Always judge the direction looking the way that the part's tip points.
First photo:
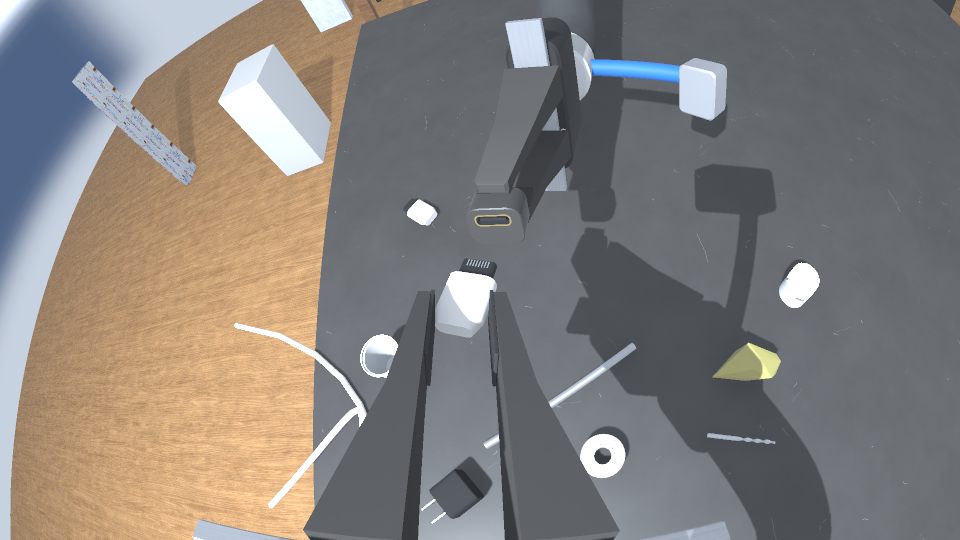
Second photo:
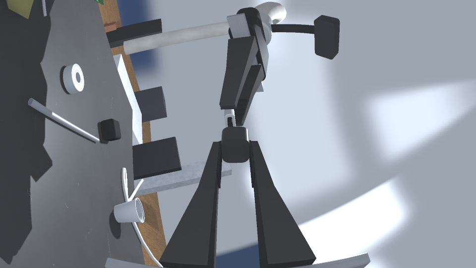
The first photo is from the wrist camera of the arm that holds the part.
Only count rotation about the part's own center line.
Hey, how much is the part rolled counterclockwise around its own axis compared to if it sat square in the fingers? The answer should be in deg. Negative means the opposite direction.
+11
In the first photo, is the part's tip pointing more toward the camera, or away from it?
away
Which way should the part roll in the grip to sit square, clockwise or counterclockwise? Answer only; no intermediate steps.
clockwise
